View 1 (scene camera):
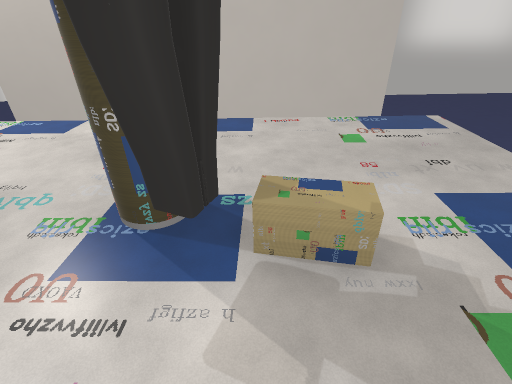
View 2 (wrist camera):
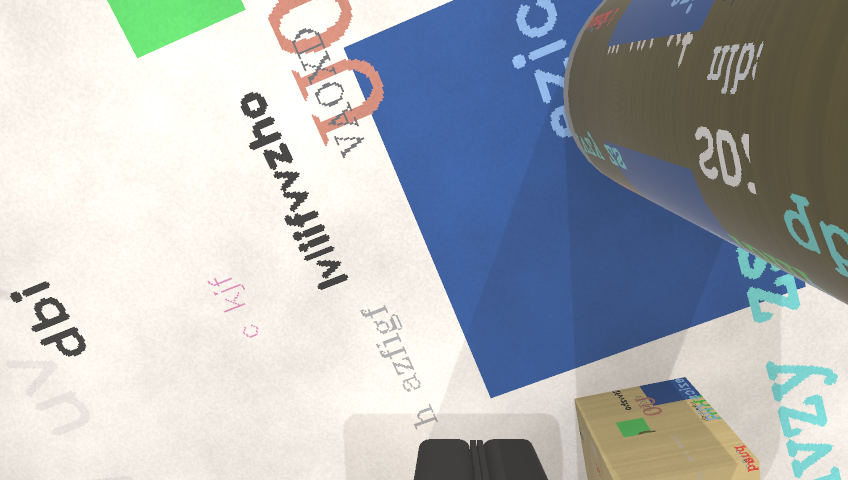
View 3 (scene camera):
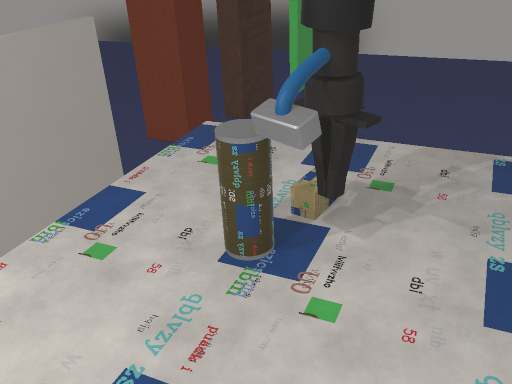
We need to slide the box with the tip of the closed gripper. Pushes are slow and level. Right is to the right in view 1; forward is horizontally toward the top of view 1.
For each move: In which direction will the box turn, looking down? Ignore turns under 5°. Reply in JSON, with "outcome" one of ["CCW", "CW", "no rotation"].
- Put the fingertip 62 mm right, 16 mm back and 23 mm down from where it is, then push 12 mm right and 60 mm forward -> {"outcome": "CCW"}
